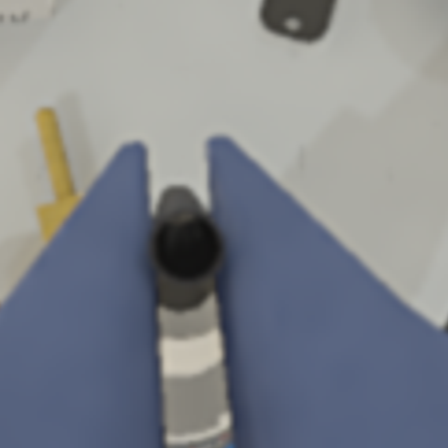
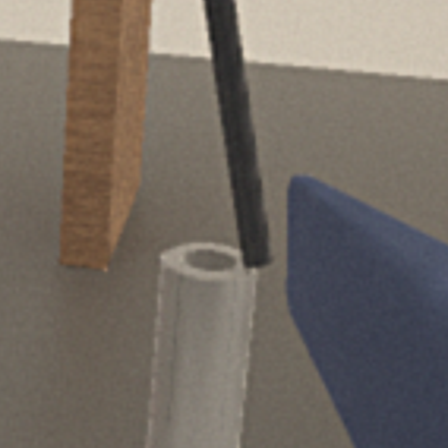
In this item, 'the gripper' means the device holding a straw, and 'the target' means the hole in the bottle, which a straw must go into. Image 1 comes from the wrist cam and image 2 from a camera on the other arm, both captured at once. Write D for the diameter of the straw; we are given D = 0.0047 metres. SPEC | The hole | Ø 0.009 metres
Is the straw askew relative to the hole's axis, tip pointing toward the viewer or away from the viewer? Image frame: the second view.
toward

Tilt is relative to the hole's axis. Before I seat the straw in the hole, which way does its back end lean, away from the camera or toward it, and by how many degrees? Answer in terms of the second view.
Away from the camera, by 3 degrees.

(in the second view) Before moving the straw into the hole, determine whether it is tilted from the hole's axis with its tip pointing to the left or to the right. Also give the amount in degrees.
13° right

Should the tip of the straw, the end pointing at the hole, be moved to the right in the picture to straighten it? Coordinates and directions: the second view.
No

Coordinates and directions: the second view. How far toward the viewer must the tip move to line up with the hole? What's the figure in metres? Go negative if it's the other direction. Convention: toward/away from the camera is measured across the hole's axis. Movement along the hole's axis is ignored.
-0.0015

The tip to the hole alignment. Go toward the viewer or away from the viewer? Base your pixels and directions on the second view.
away
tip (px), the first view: (177, 205)
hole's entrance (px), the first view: (179, 272)
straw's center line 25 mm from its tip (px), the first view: (179, 212)
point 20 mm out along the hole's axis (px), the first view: (180, 239)
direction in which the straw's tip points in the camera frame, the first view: [-0.10, -0.01, 1.00]
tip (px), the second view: (257, 262)
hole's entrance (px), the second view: (209, 259)
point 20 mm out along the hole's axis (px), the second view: (220, 138)
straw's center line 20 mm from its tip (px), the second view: (239, 138)
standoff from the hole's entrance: 0.0009 m
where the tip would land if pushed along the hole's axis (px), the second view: (257, 268)
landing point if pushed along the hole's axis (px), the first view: (177, 206)

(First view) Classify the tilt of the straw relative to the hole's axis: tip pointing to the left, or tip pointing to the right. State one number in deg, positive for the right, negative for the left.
0

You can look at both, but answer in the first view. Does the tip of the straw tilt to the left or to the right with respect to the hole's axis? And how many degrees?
0°
